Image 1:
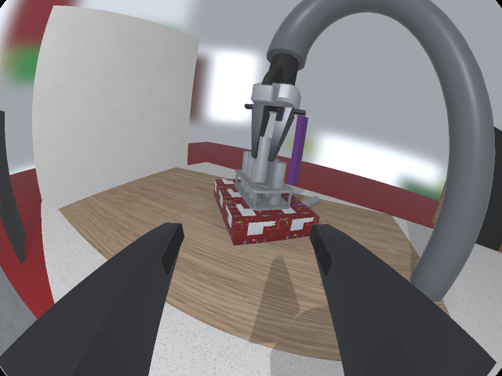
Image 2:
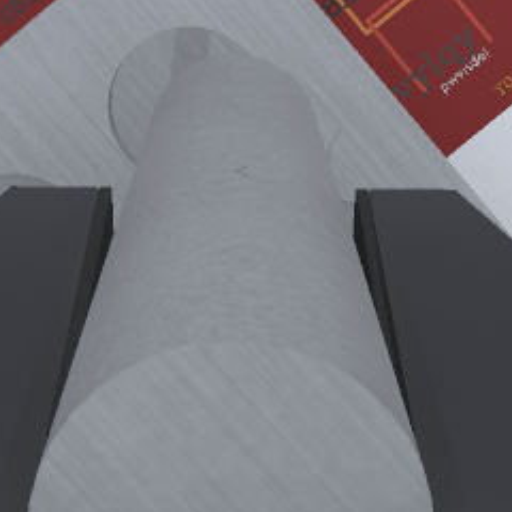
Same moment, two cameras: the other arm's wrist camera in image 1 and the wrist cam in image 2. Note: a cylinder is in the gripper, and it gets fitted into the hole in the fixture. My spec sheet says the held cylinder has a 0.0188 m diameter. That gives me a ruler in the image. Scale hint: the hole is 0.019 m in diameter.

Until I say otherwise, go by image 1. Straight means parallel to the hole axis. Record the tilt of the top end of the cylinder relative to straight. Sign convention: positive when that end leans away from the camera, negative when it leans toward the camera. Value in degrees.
3.4°
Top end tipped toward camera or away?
away
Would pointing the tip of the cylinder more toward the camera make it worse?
Yes
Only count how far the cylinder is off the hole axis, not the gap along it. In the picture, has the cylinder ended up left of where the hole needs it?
Yes
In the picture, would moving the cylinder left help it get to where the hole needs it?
No
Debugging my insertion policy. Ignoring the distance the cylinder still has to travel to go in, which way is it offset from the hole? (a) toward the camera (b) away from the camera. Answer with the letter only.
b
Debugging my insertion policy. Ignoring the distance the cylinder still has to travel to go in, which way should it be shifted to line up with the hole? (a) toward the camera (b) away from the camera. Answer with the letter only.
a
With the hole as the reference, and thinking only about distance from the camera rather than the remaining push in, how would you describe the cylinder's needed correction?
Closer to the camera
